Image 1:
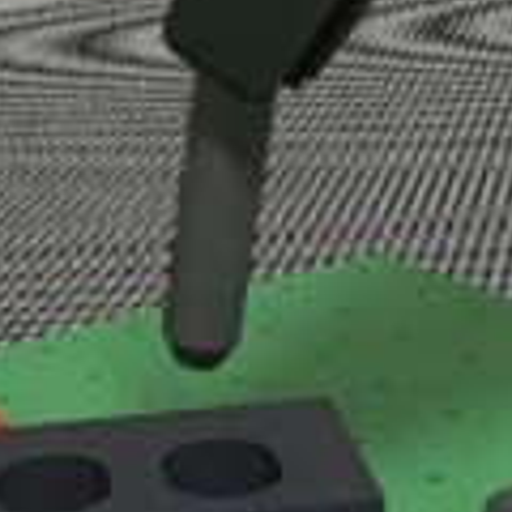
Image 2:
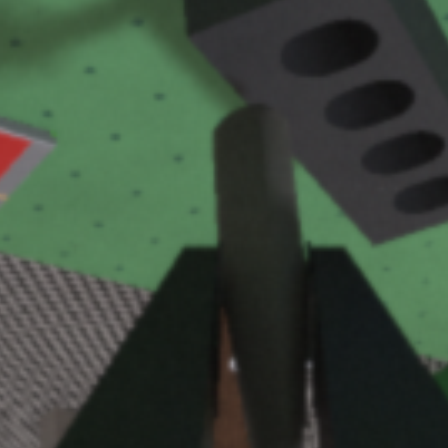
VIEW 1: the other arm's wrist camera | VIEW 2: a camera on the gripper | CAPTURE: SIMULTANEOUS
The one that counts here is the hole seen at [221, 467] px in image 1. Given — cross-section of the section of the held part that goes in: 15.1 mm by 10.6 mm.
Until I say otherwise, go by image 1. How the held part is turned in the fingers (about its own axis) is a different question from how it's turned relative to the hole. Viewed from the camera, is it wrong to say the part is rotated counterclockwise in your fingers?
No

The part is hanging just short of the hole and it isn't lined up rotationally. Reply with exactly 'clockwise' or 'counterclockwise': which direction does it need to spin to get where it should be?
counterclockwise

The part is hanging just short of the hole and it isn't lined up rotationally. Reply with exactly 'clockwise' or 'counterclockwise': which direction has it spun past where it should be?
clockwise

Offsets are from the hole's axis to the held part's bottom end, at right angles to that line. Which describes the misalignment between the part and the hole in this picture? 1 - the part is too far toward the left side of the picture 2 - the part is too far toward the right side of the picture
1

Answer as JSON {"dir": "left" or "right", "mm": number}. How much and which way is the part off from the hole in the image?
{"dir": "left", "mm": 2.6}

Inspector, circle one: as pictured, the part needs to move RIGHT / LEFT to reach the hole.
Right

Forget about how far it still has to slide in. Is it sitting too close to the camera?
No

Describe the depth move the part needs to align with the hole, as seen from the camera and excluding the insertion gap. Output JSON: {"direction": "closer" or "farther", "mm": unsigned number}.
{"direction": "closer", "mm": 18.7}

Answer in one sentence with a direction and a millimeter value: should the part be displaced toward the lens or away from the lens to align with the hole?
It should be displaced 18.7 mm toward the lens.

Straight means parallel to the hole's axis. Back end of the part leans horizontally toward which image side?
Right

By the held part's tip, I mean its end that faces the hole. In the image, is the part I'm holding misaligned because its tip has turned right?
No
